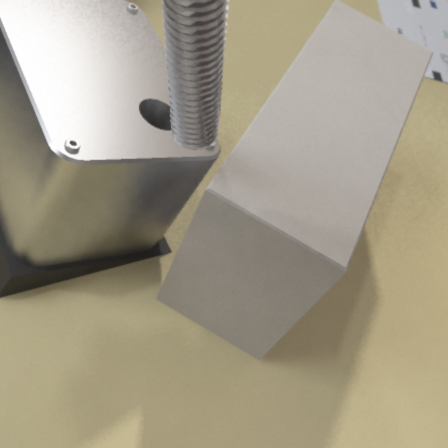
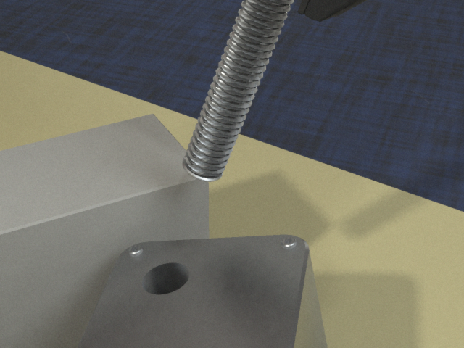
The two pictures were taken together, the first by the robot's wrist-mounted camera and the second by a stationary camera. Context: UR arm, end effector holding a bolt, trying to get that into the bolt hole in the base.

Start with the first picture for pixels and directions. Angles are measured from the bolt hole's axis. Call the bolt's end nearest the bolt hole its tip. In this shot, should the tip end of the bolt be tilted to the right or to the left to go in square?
It should be tilted to the left.
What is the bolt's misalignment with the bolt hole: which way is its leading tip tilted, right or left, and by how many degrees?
Right, 18 degrees
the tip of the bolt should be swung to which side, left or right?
left
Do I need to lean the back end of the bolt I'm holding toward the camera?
No.
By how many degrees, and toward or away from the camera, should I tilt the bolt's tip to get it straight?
25 degrees, toward the camera.
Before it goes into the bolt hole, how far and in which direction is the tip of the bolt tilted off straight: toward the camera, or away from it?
25° away from the camera
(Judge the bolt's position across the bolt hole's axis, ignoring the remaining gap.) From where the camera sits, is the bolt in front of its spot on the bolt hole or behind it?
in front
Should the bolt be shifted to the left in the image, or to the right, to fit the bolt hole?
It should be shifted to the left.
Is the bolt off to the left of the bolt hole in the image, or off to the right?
It's off to the right.
